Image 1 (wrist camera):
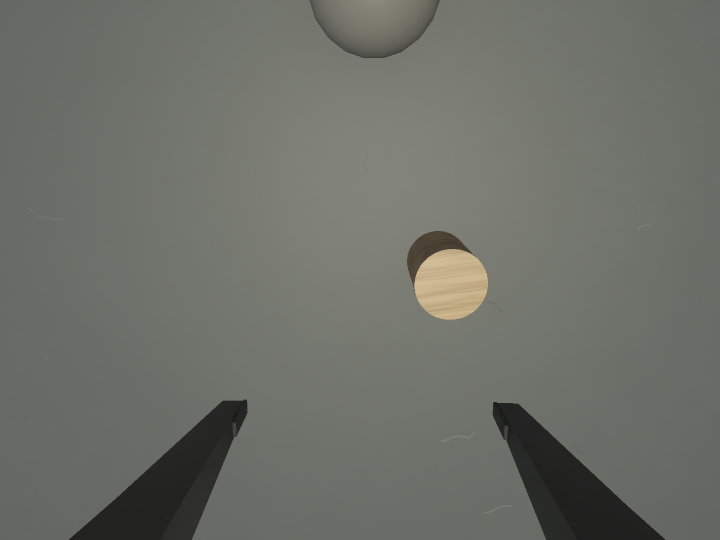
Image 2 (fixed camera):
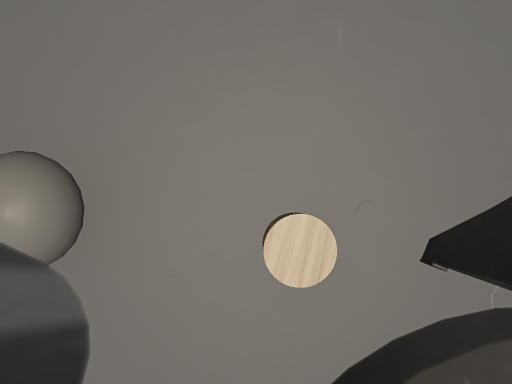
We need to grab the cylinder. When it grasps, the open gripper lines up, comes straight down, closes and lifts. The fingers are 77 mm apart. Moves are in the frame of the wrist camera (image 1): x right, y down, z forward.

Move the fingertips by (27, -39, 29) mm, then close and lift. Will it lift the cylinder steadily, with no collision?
Yes.

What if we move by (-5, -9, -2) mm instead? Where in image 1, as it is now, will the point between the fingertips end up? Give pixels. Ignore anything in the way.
(354, 380)

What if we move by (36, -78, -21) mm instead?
(502, 140)

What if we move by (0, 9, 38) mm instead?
(367, 405)

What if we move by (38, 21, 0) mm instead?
(489, 474)
